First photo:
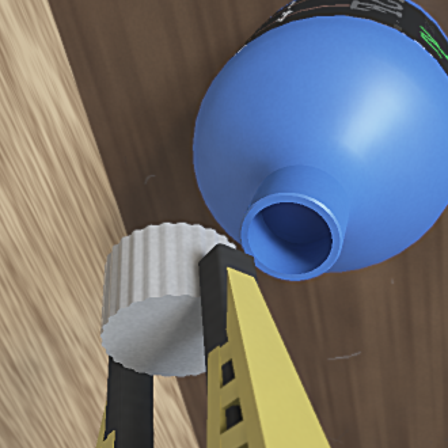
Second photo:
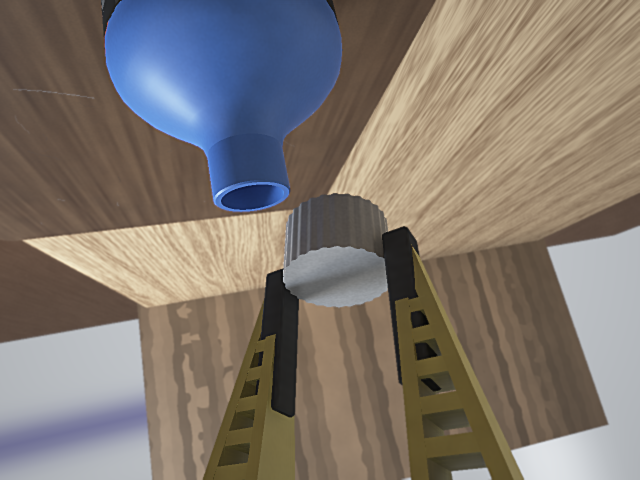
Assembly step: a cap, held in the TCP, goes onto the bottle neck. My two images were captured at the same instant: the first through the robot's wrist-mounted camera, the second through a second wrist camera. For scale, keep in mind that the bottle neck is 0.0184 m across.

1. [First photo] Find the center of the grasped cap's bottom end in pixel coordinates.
(173, 270)
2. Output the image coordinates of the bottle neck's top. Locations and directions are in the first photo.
(289, 239)
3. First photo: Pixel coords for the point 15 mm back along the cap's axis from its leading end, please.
(175, 339)
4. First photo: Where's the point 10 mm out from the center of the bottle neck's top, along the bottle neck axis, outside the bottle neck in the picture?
(278, 269)
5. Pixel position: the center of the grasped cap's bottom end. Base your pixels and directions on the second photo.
(336, 228)
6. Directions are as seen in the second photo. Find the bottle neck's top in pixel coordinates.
(252, 197)
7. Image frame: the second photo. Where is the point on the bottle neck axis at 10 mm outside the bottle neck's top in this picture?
(259, 237)
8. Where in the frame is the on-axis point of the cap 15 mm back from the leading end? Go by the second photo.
(338, 279)
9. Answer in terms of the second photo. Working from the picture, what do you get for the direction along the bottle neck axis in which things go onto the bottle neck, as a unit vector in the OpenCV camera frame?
[-0.19, -0.95, 0.26]
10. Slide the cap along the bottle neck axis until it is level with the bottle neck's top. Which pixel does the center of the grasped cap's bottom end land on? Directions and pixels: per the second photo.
(328, 191)
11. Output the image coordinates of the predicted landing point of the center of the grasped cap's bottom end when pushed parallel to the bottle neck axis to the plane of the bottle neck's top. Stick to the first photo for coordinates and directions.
(189, 242)
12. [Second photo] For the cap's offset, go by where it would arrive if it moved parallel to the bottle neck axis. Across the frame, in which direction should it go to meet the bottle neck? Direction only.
left
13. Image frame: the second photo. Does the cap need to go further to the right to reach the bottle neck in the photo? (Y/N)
N
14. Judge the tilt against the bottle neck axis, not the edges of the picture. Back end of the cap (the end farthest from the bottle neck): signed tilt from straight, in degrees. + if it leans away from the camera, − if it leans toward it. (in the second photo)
-23.4°
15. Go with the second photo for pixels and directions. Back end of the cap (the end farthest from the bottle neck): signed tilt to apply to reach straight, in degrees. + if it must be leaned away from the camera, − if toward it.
23.4°
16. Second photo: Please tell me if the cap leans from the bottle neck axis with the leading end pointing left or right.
Right
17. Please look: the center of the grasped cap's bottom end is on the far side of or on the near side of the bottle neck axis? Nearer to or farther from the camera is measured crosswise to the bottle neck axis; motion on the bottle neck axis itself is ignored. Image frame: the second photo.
Far side
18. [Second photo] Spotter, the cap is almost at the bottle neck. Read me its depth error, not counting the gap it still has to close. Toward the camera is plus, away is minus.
-5.0 mm
